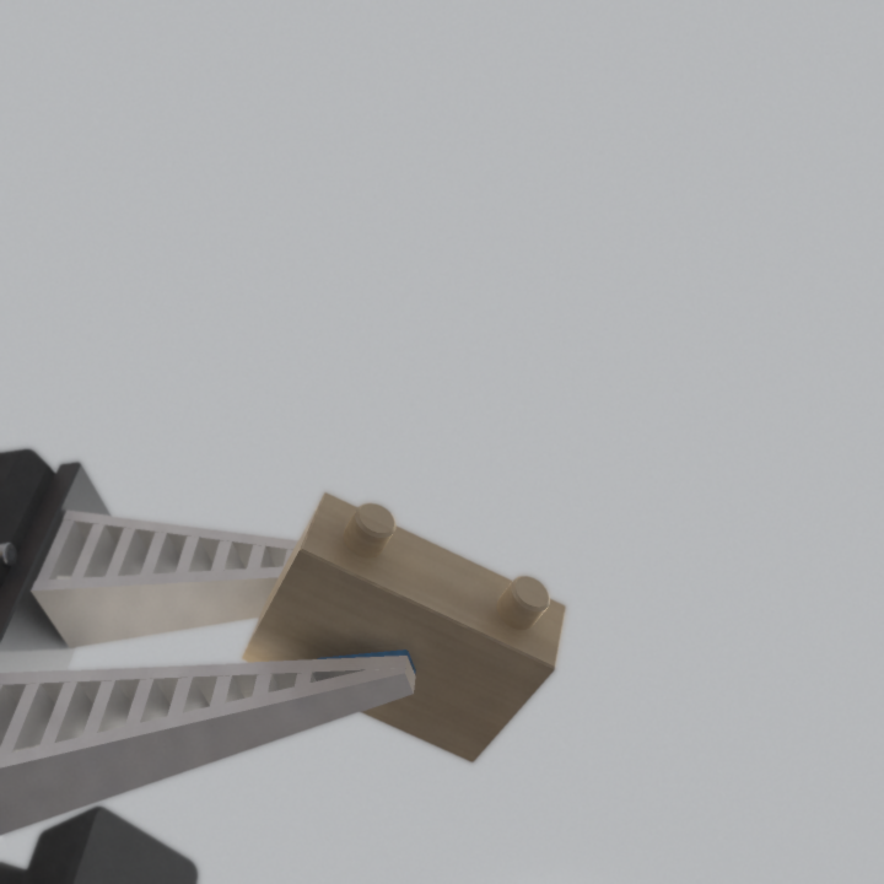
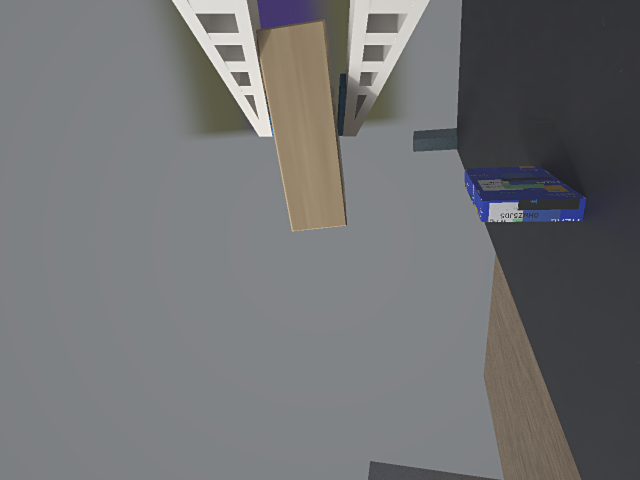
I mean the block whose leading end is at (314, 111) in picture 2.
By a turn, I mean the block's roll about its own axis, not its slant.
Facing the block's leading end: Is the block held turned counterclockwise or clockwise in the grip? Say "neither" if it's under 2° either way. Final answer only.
clockwise

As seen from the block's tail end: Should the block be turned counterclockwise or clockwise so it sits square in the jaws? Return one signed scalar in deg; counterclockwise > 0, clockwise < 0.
-8

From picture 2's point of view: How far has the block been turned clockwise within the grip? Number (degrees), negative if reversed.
-8

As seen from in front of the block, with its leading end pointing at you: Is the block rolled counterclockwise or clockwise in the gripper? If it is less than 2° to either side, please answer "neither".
clockwise

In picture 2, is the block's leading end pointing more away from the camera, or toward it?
away
